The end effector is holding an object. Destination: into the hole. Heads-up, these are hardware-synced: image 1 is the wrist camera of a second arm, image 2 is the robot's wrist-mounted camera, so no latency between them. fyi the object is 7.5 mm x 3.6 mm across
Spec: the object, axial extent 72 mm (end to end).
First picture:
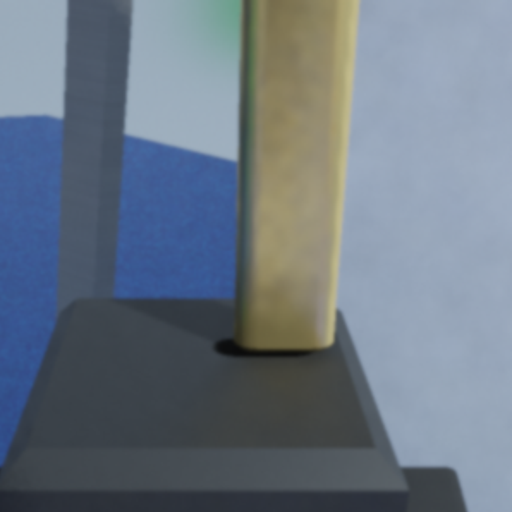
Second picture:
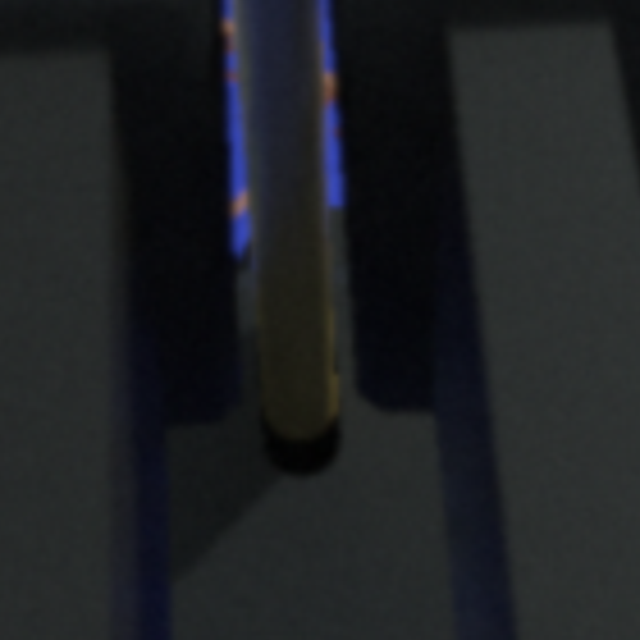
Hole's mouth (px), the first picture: [264, 347]
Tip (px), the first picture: [283, 345]
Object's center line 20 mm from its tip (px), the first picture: [297, 51]
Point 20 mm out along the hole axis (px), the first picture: [275, 53]
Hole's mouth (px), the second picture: [299, 398]
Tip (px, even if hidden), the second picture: [297, 368]
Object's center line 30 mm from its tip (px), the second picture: [279, 56]
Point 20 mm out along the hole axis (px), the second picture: [288, 205]
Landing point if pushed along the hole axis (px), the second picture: [297, 370]
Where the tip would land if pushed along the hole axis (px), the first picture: [283, 347]
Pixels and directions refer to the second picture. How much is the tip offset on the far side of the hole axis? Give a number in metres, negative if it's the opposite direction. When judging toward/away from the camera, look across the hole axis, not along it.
0.0014
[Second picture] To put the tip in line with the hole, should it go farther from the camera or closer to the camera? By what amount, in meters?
Closer, 0.0014 m
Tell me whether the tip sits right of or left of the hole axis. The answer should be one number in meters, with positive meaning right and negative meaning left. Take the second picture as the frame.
0.0000
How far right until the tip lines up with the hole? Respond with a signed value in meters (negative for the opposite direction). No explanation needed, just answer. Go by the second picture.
0.0000
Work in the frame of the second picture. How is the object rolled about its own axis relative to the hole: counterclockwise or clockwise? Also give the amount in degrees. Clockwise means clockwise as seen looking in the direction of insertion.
0°
